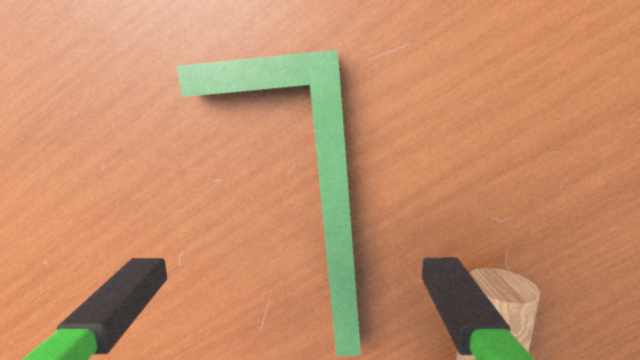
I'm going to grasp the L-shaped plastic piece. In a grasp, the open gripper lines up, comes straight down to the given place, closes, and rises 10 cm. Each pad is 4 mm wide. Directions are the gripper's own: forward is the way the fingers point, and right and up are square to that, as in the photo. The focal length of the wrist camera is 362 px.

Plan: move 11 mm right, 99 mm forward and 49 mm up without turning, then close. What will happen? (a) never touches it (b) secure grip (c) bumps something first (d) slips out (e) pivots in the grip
c

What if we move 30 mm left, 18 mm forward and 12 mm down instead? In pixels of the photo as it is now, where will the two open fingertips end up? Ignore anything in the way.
(106, 275) and (317, 275)

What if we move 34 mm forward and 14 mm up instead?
(201, 188) and (400, 187)

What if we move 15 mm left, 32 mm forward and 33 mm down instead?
(171, 304) and (356, 304)

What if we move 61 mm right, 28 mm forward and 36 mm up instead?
(369, 130) and (590, 128)

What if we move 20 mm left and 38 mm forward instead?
(156, 220) and (343, 219)

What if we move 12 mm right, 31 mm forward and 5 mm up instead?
(232, 213) and (432, 213)

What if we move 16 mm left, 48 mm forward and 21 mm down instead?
(181, 257) and (351, 257)

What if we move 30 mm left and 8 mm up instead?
(58, 244) and (315, 244)
